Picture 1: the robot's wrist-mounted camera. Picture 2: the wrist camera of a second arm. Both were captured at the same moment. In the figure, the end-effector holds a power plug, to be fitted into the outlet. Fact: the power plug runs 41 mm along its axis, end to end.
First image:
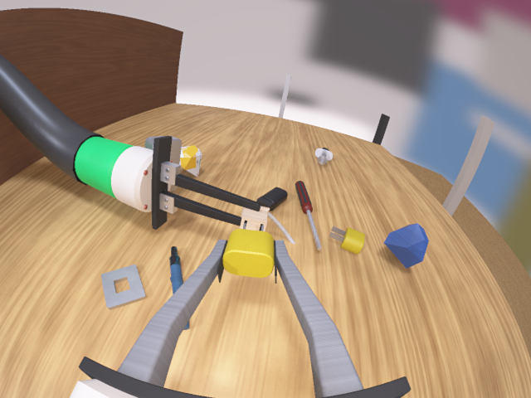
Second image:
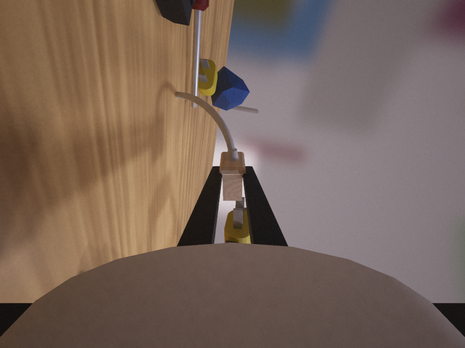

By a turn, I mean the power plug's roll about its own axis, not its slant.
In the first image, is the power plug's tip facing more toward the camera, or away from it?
away
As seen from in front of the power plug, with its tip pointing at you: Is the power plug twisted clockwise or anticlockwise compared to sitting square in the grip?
anticlockwise
